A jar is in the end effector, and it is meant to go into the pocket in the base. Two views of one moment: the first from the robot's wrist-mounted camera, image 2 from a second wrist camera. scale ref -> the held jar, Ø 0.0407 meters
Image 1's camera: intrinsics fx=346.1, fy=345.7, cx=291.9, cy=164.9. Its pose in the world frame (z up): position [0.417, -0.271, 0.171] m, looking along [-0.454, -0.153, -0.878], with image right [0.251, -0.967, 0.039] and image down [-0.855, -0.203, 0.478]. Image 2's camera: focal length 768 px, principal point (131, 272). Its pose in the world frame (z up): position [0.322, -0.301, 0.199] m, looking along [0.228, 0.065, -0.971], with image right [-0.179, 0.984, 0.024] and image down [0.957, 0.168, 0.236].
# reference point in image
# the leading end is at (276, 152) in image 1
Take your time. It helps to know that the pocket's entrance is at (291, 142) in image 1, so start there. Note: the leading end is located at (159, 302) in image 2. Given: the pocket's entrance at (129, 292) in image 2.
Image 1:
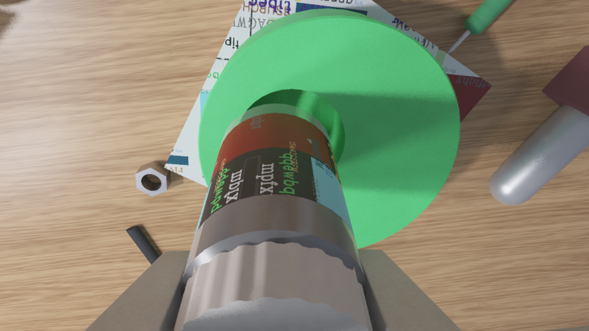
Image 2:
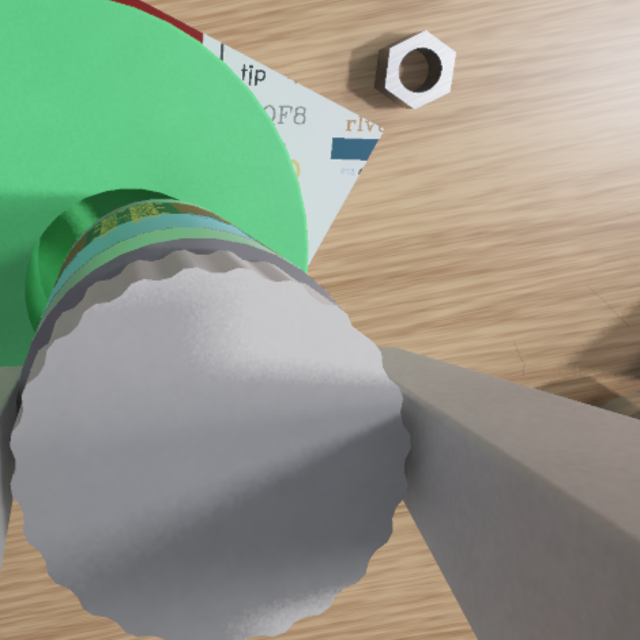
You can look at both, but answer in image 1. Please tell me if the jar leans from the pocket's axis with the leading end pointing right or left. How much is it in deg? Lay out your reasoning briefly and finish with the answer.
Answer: Leading end at (276, 152)
50 mm back along its center line: (275, 252)
If it were straight, that would be at (276, 241)
The difference has a component of 2.1 px left
At about 3.98 px/mm, that's 2.1 / 3.98 = 0.5 mm
Its back end leans asin(0.5 / 50) = 1° that way, so its leading end points right
So: 1° right
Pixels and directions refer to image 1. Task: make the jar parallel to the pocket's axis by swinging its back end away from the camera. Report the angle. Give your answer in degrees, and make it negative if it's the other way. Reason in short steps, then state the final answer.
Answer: If it were straight, the jar would be seen about 26° from end-on
It's seen about 31° from end-on
Its back end leans 31 - 26 = 5° away from the camera, so its leading end points toward the camera
So: -5
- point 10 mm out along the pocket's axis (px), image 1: (292, 153)
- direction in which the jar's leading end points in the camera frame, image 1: [-0.03, -0.54, 0.84]
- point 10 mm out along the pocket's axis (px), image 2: (131, 306)
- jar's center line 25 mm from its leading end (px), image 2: (169, 333)
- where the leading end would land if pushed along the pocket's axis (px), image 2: (157, 291)
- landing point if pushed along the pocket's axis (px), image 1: (276, 142)
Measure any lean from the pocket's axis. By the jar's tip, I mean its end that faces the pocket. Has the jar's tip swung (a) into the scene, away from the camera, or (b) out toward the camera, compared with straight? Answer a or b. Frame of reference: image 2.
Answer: a
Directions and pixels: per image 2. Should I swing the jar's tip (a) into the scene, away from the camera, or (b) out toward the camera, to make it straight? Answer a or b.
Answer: b
